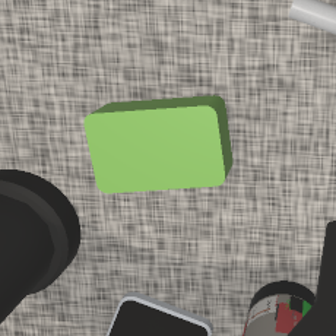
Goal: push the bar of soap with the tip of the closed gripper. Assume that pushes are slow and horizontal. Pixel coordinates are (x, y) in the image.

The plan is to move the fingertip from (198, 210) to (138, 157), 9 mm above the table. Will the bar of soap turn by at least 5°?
Yes
